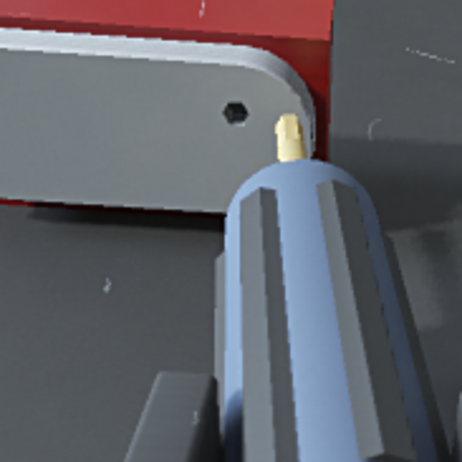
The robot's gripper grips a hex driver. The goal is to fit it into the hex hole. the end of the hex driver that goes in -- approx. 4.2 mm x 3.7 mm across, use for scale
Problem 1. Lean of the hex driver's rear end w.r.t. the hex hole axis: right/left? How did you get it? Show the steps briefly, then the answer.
Tip at (289, 125)
50 mm back along its center line: (309, 291)
If it were straight, that would be at (259, 288)
The difference has a component of 49.4 px right
At about 8.24 px/mm, that's 49.4 / 8.24 = 6.0 mm
Its rear end leans asin(6.0 / 50) = 7° that way, so its tip points left
So: right
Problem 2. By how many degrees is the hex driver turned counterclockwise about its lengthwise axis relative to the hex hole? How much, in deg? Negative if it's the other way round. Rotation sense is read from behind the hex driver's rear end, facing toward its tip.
0
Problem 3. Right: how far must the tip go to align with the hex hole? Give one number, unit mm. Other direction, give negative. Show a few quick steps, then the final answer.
Tip at (289, 125), hex hole at (236, 113)
Gap along the axis ≈ 3.0 mm
Pushed straight in, it lands at (290, 118)
Its miss has a component of 54.2 px right
Scale that way ≈ 6.18 px/mm
Offset = 54.2 / 6.18 = 8.8 mm
So: -8.8
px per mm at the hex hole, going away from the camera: 5.9
